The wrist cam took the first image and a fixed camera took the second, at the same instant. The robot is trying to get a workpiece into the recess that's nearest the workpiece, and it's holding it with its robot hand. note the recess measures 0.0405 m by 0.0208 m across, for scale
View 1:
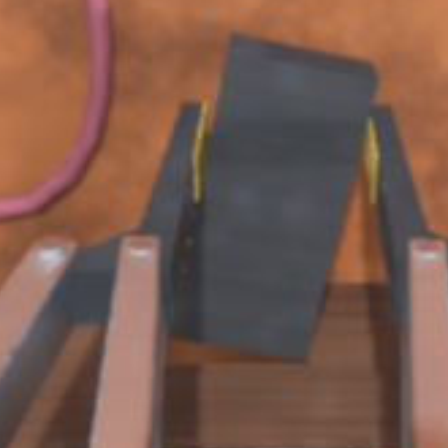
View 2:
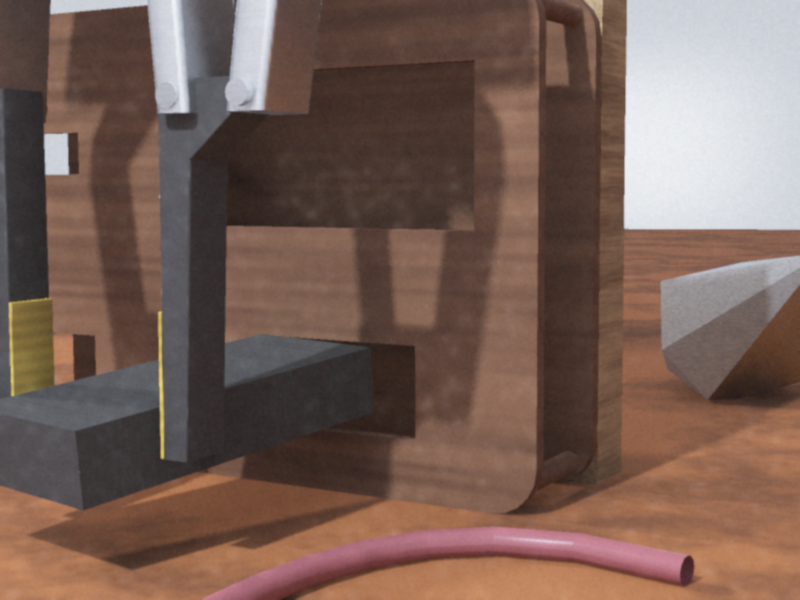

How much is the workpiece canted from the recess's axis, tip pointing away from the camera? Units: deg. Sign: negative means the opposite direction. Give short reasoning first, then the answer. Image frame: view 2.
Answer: Tip at [316, 371]
50 mm back along its center line: [135, 424]
If it were straight, that would be at [170, 405]
The difference has a component of 42.7 px away from the camera
At about 3.95 px/mm, that's 42.7 / 3.95 = 10.8 mm
Its tail end leans asin(10.8 / 50) = 12° that way, so its tip points toward the camera
So: -12
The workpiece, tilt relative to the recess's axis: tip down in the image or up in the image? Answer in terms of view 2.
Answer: up
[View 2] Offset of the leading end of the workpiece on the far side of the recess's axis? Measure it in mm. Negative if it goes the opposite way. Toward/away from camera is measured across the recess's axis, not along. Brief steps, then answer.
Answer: View 2: tip at [316, 371], recess at [336, 386]
View 1: tip at [238, 333], recess at [229, 337]
Let g be the gap along the axis, d the offset away from view 2's camera, and s the offset downward in view 2
s ≈ -4.3 mm
In view 2 it looks 3.6 mm out along the axis: 0.56 g + 0.83 d + 0.01 s = 3.6
In view 1 it looks 0.8 mm out along the axis: 0.78 g + 0.13 d + 0.62 s = 0.8
Solving: g = 4.2 mm, d = 1.6 mm
So: 1.6
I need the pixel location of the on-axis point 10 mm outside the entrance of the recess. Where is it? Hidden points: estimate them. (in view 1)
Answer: [228, 305]
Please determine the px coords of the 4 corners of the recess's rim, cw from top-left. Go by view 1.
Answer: [155, 311], [307, 312], [308, 364], [144, 363]
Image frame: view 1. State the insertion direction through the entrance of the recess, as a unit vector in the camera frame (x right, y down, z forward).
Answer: [-0.03, 0.89, 0.45]
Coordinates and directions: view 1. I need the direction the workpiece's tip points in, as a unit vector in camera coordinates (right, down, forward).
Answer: [-0.23, 0.91, 0.35]
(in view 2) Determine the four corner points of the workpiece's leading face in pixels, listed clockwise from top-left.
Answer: [262, 333], [370, 347], [374, 411], [266, 393]
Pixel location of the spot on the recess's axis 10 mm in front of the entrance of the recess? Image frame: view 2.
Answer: [312, 392]
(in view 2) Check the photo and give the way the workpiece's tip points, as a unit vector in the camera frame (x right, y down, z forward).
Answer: [0.66, -0.16, 0.73]
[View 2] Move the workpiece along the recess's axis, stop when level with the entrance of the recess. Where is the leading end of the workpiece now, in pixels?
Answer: [326, 369]
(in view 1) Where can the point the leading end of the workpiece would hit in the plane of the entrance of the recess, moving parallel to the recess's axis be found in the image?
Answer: [239, 346]
